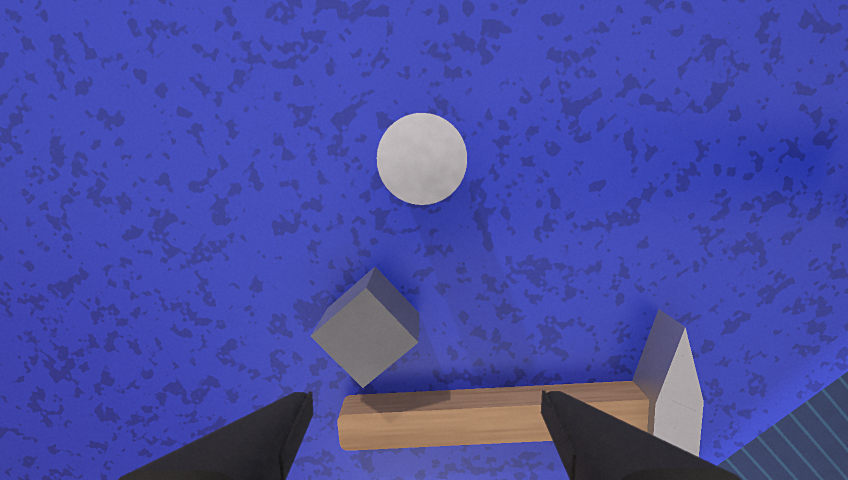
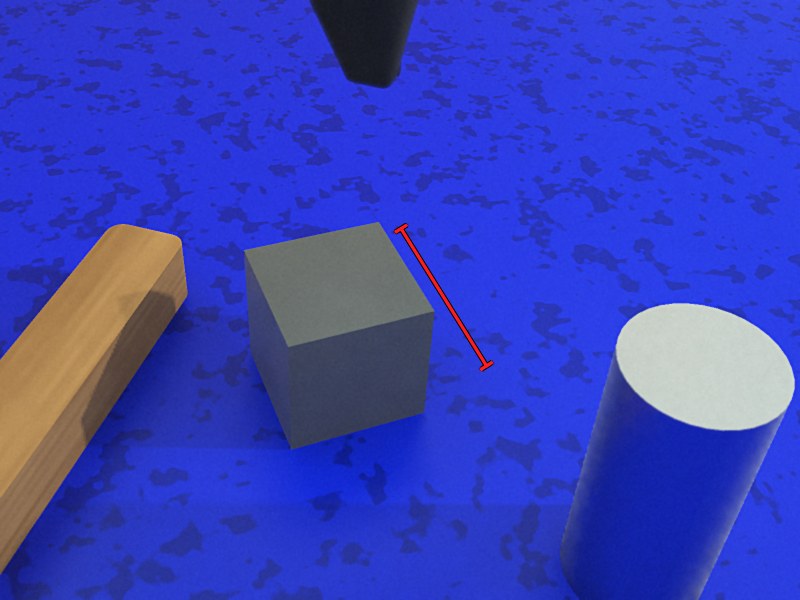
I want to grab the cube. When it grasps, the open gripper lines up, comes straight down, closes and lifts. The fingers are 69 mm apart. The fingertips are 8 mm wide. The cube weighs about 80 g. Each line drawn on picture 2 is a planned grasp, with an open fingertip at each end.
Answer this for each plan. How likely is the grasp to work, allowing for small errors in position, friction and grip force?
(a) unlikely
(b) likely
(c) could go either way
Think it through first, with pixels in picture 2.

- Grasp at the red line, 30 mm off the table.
Open fingertips: [401, 228] and [486, 365]
Way in: clear.
Between the pads: nothing. They close 9 mm to the side of it.
Answer: a
